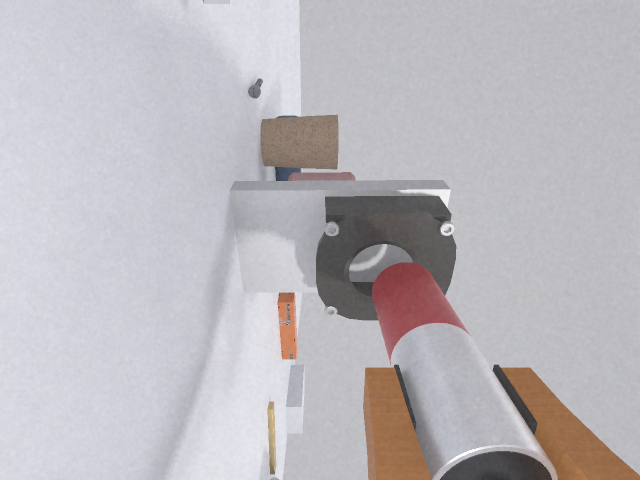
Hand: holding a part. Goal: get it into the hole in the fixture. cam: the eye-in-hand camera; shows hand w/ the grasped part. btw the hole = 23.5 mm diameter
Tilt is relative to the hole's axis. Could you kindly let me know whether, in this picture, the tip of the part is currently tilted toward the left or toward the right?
The tip is tilted toward the left.
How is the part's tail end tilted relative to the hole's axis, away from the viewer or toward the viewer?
Toward
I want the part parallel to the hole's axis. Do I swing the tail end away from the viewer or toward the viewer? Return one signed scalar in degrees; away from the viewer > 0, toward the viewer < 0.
+9
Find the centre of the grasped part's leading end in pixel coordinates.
x=403, y=290
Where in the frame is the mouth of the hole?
x=381, y=274
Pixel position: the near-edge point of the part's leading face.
x=395, y=263
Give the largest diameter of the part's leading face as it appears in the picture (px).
64
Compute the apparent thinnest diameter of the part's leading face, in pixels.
55
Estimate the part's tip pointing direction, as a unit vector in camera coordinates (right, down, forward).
[0.00, -0.37, 0.93]
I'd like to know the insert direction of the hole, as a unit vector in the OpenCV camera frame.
[0.00, -0.52, 0.85]
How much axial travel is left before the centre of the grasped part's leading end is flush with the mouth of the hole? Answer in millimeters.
11 mm
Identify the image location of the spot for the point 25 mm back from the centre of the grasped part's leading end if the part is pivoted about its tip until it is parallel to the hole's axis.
x=420, y=345
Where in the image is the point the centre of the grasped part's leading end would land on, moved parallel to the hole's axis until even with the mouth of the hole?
x=397, y=271
